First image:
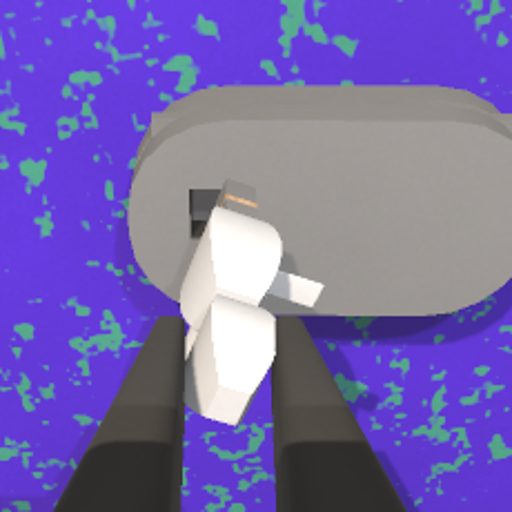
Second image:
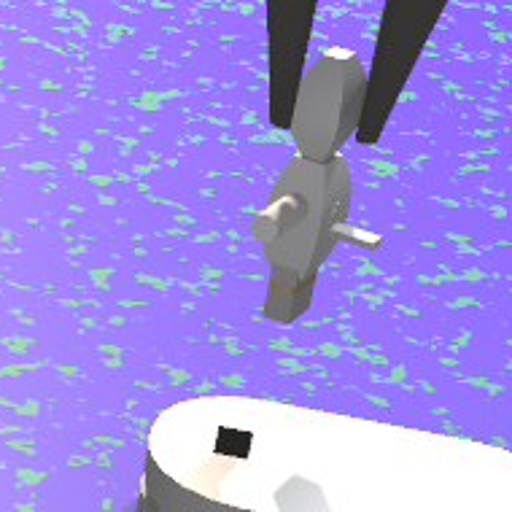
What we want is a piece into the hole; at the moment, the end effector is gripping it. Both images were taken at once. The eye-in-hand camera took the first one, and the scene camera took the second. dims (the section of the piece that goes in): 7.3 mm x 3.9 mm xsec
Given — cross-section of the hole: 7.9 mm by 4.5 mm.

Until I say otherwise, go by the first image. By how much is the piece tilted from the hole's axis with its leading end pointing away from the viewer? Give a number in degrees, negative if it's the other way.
1

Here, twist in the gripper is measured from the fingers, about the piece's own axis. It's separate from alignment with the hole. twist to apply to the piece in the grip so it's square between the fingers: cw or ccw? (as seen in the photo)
ccw

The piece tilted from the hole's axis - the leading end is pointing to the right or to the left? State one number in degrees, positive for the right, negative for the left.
0

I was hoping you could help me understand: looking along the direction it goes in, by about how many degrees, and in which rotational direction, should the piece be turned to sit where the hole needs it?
20° counterclockwise

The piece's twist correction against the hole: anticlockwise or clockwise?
The twist correction is anticlockwise.

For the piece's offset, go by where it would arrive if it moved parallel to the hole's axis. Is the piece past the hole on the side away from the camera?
No

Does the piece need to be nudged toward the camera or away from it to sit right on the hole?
Away from it
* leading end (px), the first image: (230, 206)
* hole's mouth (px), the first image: (206, 214)
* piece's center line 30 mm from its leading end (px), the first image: (228, 353)
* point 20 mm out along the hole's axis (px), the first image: (203, 294)
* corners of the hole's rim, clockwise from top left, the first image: (190, 190), (222, 190), (222, 238), (191, 237)
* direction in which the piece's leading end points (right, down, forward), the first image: [0.03, -0.57, 0.82]
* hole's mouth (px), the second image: (233, 442)
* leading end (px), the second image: (285, 312)
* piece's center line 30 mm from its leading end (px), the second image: (327, 109)
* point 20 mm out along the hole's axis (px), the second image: (260, 313)
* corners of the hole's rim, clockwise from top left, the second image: (220, 426), (252, 432), (246, 459), (214, 452)
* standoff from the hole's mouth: 15.9 mm
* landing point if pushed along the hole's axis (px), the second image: (264, 413)
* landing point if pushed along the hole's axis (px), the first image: (230, 148)

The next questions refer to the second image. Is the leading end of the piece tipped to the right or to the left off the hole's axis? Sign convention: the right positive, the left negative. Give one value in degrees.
0
